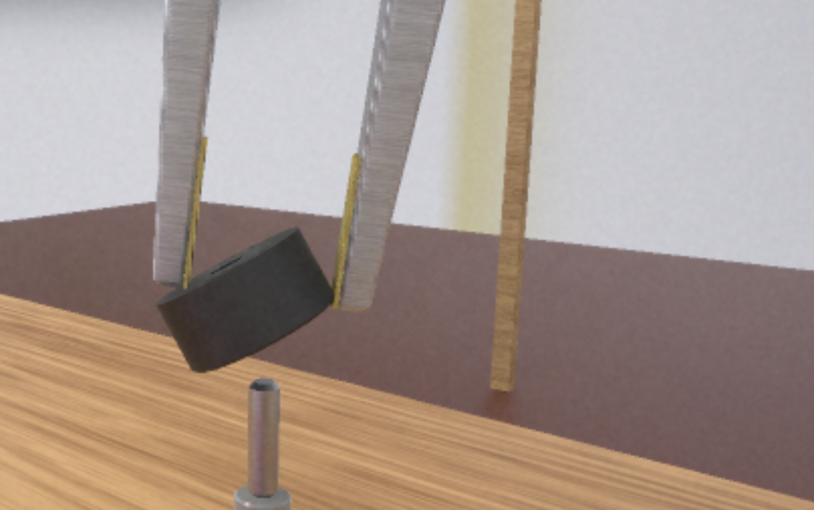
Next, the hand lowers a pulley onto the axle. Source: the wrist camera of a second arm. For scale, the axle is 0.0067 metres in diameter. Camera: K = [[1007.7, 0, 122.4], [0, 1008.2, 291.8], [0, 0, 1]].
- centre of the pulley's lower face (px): [263, 334]
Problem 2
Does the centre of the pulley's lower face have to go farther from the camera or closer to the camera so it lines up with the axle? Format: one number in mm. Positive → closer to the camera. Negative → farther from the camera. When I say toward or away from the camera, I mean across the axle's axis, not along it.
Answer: +3.1
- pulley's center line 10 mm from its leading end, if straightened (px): [264, 288]
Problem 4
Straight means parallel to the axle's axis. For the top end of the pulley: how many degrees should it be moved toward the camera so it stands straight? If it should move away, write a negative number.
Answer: +5°
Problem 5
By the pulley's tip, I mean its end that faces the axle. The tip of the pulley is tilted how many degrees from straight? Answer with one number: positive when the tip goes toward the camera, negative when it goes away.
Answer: +5°
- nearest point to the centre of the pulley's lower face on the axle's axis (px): [265, 338]
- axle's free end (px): [264, 381]
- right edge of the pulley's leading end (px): [336, 297]
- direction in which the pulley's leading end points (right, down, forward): [0.48, 0.87, 0.05]
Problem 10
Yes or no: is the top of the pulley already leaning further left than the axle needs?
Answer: yes
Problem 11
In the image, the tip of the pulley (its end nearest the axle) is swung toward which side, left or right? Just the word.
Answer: right
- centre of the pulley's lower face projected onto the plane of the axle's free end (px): [263, 376]
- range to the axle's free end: 21.7 cm
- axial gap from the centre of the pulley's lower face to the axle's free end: 9.4 mm
